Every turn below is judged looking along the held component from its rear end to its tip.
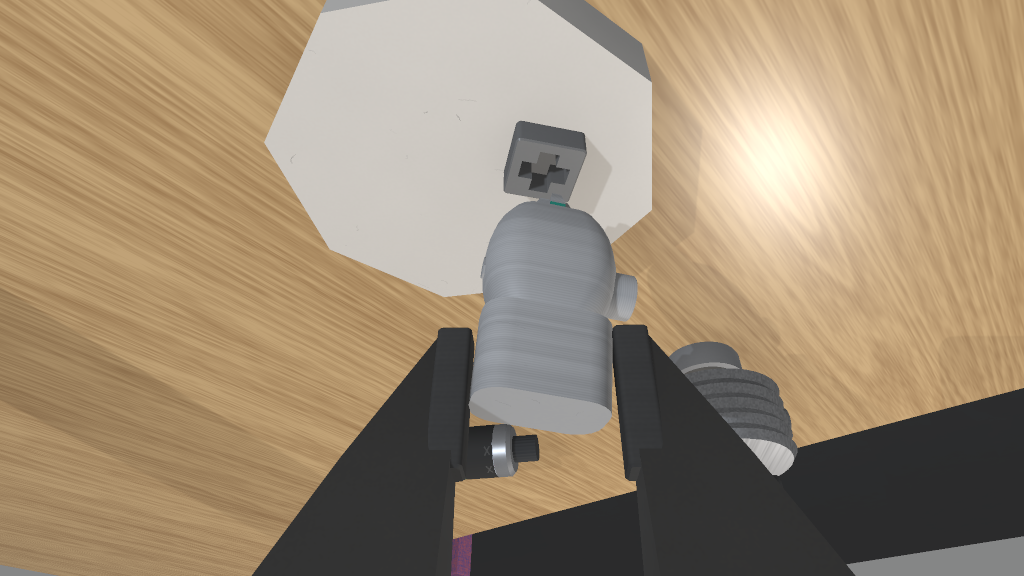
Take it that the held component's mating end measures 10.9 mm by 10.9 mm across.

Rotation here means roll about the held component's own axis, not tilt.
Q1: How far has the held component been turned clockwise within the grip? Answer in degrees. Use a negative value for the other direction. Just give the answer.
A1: +14
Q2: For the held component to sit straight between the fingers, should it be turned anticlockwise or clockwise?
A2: Anticlockwise
